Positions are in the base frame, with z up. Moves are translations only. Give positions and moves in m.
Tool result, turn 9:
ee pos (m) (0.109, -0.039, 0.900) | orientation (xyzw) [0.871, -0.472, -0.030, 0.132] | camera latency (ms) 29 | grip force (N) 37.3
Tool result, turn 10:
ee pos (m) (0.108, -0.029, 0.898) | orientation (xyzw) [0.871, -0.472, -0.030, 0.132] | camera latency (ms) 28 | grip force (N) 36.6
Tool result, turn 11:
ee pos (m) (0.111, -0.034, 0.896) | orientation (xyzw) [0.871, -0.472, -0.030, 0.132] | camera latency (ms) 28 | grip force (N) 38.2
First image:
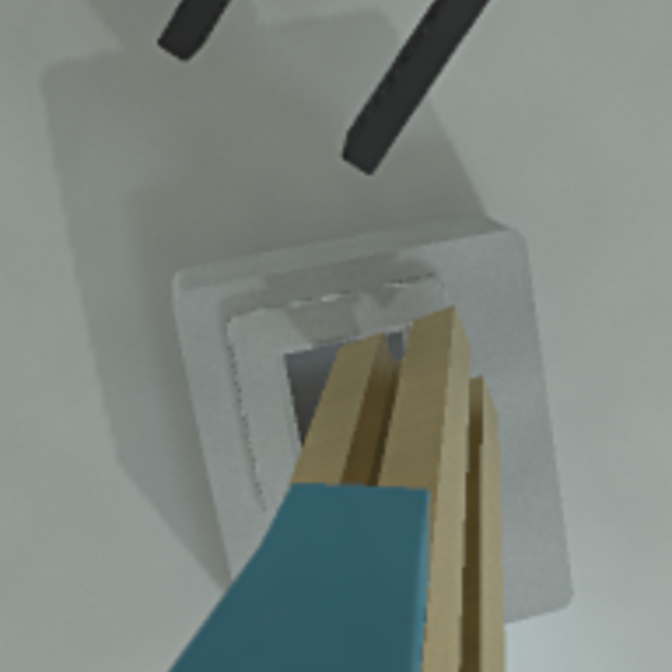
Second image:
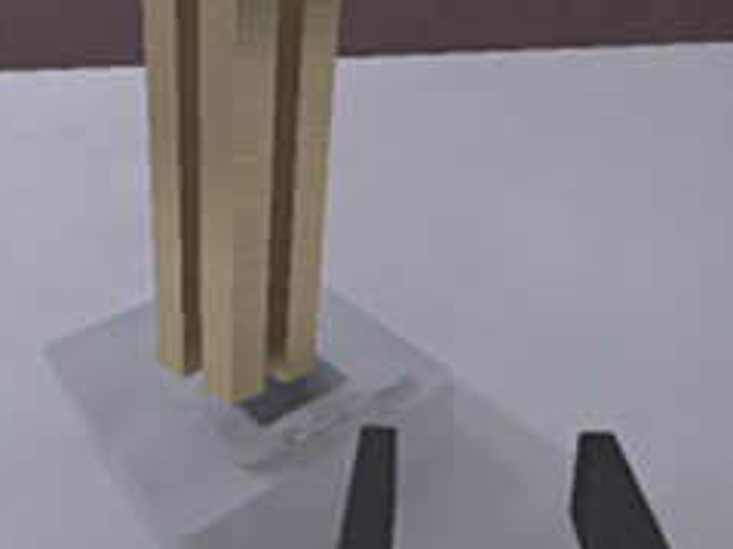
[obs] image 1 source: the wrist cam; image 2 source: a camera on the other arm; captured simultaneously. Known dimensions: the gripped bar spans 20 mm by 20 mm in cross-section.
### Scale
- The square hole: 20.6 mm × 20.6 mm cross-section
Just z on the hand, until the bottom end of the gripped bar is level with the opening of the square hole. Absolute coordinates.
(0.111, -0.034, 0.886)
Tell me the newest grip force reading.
38.2 N
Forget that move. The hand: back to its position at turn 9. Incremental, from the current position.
(-0.002, -0.005, 0.004)
